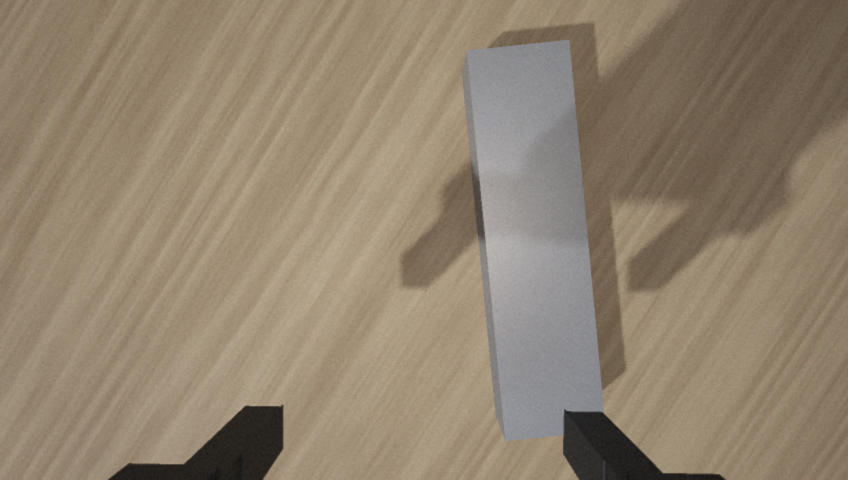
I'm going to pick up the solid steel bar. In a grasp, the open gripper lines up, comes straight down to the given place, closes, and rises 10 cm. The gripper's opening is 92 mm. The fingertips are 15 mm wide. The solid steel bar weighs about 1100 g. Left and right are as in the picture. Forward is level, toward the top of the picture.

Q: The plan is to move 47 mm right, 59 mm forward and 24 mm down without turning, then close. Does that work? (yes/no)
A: no
